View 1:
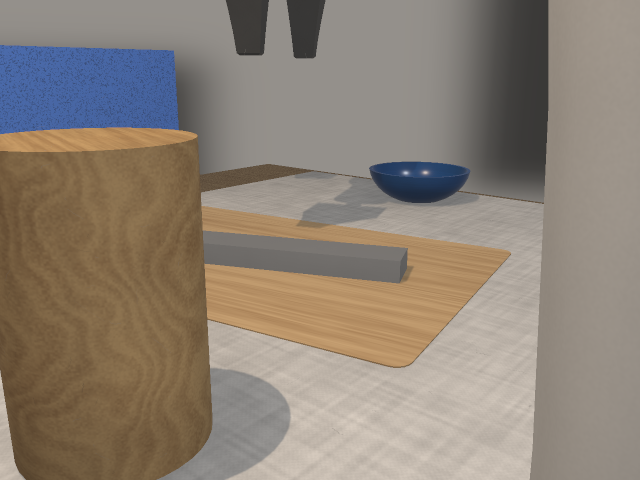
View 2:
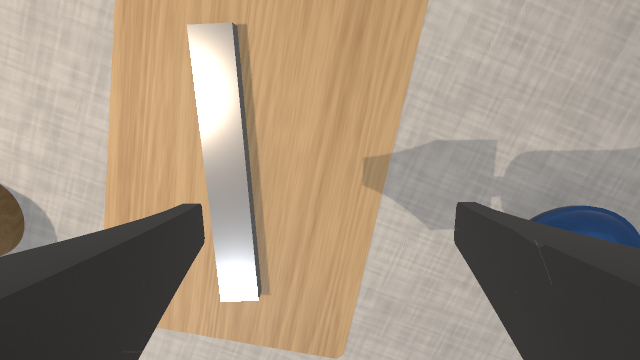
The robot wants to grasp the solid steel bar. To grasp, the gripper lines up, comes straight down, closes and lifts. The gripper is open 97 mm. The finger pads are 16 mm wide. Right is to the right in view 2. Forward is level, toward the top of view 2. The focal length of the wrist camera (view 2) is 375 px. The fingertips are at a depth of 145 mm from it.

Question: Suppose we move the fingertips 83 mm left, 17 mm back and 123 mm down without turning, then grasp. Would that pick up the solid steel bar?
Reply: Yes.

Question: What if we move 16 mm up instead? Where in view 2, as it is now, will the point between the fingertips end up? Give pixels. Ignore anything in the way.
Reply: [328, 238]

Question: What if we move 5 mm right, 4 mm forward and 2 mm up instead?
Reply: [341, 215]

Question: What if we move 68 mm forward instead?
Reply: [329, 34]

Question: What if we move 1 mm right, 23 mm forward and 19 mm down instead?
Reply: [331, 153]

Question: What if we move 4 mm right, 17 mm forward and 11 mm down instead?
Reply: [338, 173]

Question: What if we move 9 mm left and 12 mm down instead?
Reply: [306, 211]

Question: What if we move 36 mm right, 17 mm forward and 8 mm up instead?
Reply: [431, 185]
